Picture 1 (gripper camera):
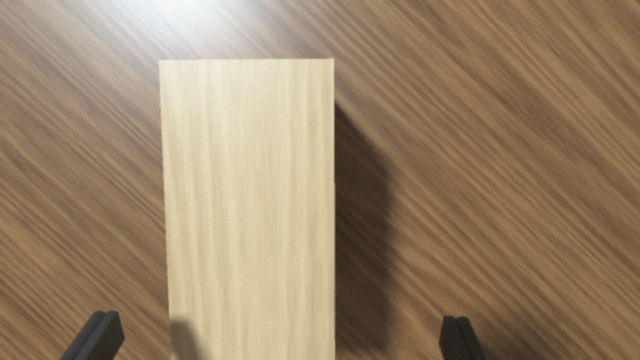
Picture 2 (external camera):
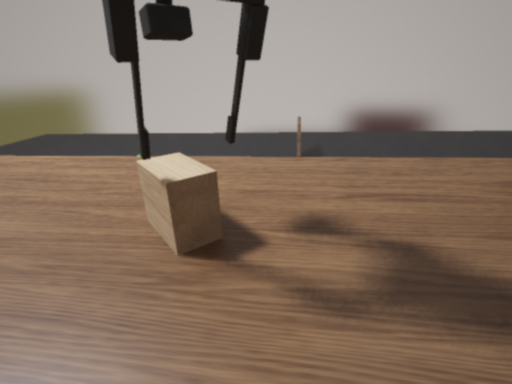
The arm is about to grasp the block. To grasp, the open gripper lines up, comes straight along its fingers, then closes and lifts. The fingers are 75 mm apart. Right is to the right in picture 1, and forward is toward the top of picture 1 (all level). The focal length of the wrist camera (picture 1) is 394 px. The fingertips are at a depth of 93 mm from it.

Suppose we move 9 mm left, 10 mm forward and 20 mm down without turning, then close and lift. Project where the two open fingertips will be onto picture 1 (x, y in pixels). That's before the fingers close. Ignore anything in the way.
(125, 258) and (388, 262)

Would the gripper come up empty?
No
